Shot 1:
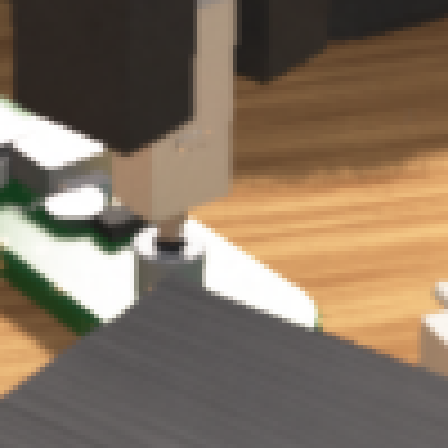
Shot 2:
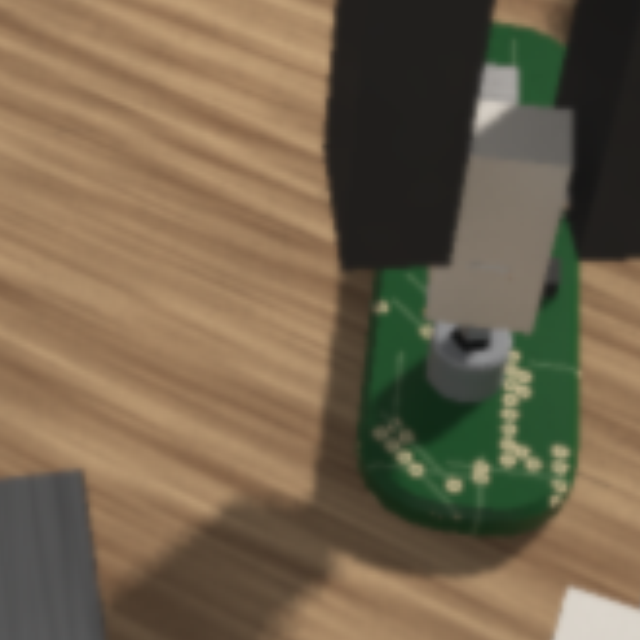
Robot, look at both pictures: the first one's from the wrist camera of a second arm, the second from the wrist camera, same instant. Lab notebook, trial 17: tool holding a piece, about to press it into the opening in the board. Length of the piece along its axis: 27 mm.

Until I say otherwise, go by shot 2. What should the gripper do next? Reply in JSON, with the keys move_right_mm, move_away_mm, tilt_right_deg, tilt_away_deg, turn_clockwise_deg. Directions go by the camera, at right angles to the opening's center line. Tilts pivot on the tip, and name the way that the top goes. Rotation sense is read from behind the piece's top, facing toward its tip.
{"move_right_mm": 0.0, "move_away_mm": -0.2, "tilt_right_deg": 0, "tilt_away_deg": 0, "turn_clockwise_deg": 0}
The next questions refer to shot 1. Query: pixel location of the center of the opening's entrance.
(170, 242)
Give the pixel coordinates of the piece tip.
(169, 233)
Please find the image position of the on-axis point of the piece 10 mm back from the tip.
(171, 150)
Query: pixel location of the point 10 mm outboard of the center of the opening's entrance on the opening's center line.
(171, 160)
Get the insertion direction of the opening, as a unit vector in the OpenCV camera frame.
[0.01, 0.88, 0.48]
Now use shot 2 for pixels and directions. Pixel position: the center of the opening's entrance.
(471, 336)
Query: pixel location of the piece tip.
(473, 328)
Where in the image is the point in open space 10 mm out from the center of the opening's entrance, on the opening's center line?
(484, 270)
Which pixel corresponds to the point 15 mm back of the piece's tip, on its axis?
(494, 226)
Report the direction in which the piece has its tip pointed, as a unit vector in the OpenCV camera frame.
[0.03, 0.66, 0.75]
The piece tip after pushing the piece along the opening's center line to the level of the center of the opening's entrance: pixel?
(472, 335)
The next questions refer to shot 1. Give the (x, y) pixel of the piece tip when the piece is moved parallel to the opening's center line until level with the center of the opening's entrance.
(169, 242)
